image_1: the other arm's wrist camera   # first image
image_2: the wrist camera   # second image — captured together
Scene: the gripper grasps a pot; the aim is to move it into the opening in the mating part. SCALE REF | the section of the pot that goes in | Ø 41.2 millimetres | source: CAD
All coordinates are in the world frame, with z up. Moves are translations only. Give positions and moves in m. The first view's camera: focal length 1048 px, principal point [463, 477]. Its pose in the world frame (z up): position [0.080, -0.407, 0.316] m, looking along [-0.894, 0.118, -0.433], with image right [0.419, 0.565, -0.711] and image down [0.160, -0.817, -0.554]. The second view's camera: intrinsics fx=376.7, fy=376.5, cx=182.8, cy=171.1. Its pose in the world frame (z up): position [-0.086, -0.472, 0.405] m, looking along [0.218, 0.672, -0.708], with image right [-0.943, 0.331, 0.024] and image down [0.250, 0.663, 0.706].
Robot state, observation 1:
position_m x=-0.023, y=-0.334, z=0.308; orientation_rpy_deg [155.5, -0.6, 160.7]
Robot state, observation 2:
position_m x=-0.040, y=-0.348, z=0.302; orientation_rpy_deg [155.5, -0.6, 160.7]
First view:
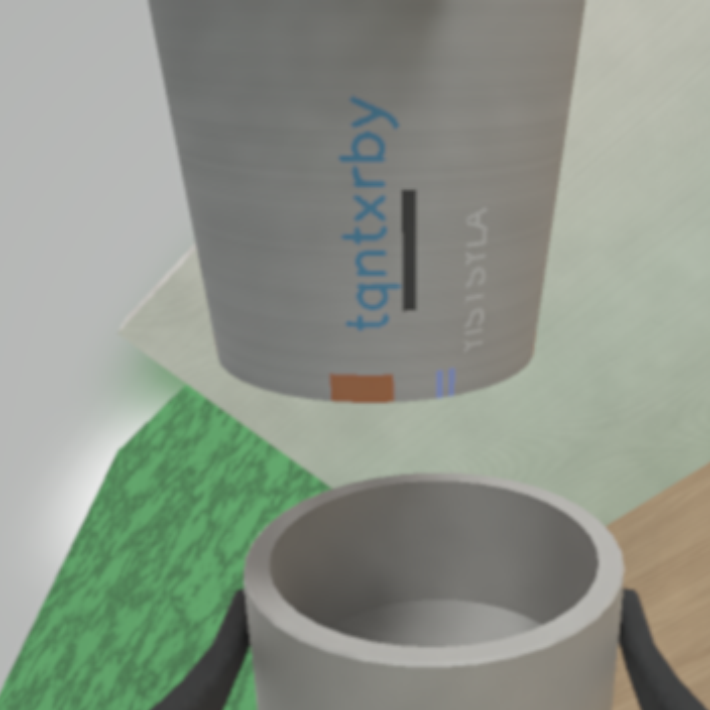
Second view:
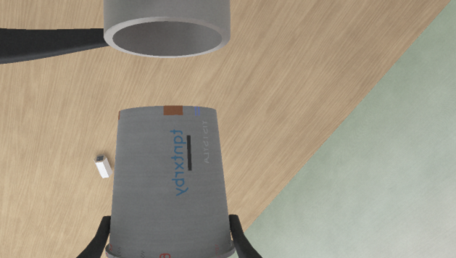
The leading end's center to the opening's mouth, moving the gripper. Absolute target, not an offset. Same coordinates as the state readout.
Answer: x=-0.046, y=-0.365, z=0.275

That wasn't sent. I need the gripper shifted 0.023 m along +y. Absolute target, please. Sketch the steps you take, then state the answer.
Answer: Now at x=-0.040, y=-0.348, z=0.302
Move by x=0.000, y=0.023, z=0.000
x: -0.040 + 0.000 = -0.040
y: -0.348 + 0.023 = -0.325
z: 0.302 + 0.000 = 0.302
Answer: x=-0.040, y=-0.325, z=0.302

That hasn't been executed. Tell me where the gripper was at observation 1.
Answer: x=-0.023, y=-0.334, z=0.308
